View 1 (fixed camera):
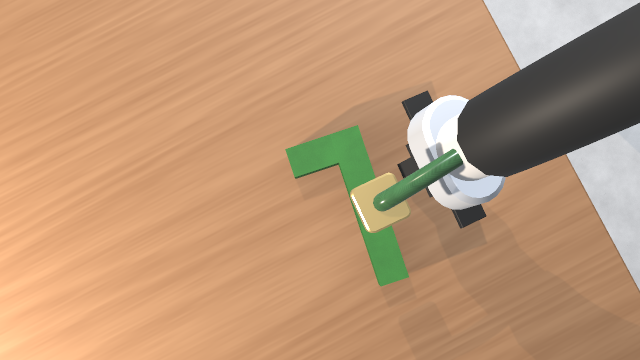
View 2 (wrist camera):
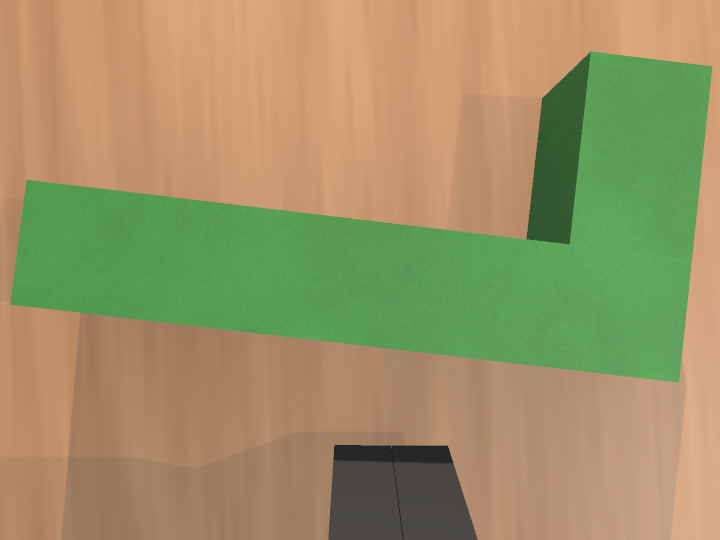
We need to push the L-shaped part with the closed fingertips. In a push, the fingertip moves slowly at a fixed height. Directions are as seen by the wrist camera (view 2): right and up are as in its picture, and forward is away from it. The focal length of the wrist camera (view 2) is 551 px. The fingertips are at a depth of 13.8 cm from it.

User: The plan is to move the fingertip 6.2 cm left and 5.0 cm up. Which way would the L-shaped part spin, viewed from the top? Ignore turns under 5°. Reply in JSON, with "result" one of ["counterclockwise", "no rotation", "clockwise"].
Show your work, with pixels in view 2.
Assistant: The push goes from (390, 468) to (141, 267).
In view 2, it goes mostly left.
The center of mass is at (412, 255).
The push's line passes below the center of mass.
Pushing left, below the center of mass, turns it clockwise.
Answer: {"result": "clockwise"}
